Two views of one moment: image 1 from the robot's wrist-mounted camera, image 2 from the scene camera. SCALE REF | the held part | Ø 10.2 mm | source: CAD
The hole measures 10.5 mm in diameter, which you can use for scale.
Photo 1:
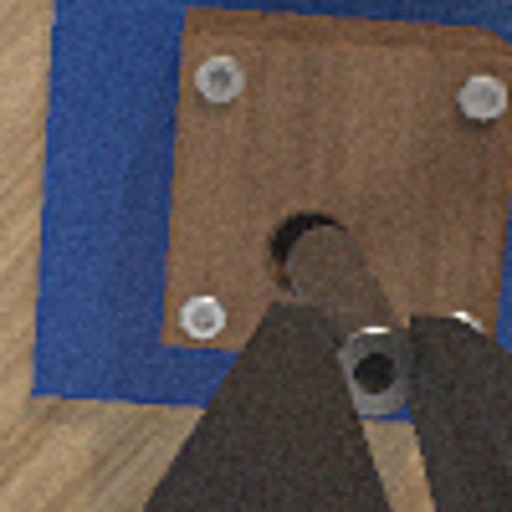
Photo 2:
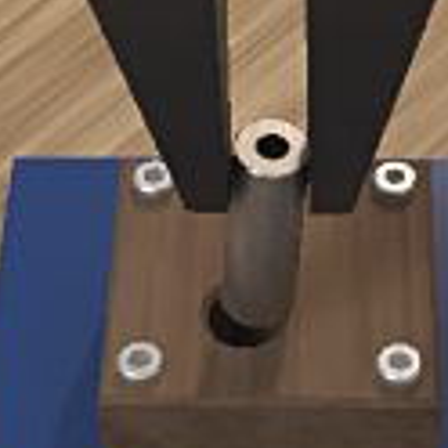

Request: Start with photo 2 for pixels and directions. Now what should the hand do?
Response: Tilt the held part's back end 5 deg left, pivoting on its tip. Move the held part 2 mm left. Then guide it straight in.
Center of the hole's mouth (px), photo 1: [309, 253]
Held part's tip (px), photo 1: [325, 262]
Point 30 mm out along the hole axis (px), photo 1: [329, 354]
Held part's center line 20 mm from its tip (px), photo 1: [354, 328]
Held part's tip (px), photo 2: [257, 298]
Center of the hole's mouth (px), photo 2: [244, 312]
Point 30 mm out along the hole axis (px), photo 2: [238, 167]
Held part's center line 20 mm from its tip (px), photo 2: [267, 202]
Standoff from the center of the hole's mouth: 3 mm
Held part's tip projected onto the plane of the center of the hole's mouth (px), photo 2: [258, 312]
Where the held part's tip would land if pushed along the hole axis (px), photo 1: [323, 254]
